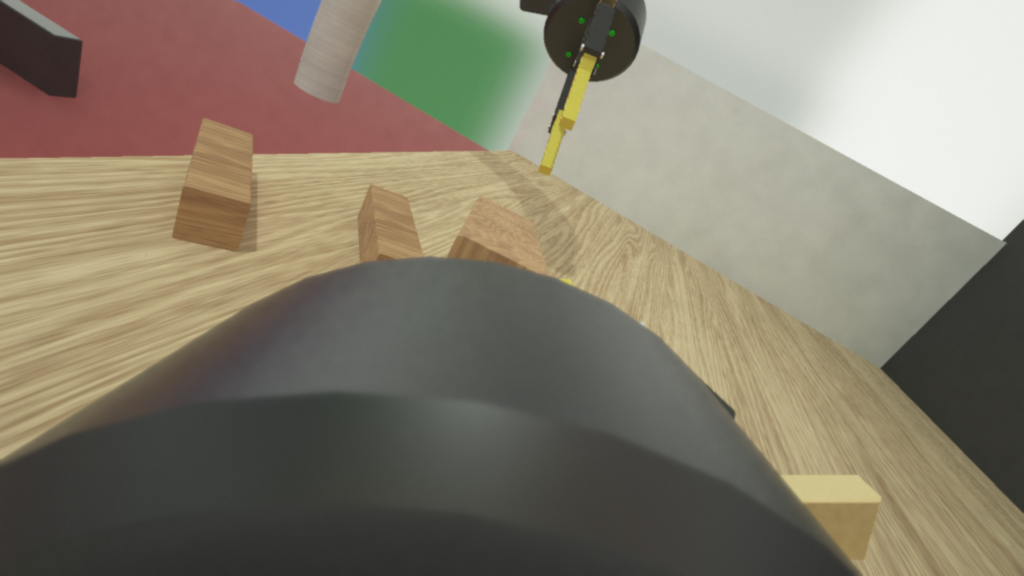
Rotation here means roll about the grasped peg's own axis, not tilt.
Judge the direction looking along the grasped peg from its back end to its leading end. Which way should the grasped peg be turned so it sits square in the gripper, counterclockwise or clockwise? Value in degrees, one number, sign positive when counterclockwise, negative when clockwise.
27.4
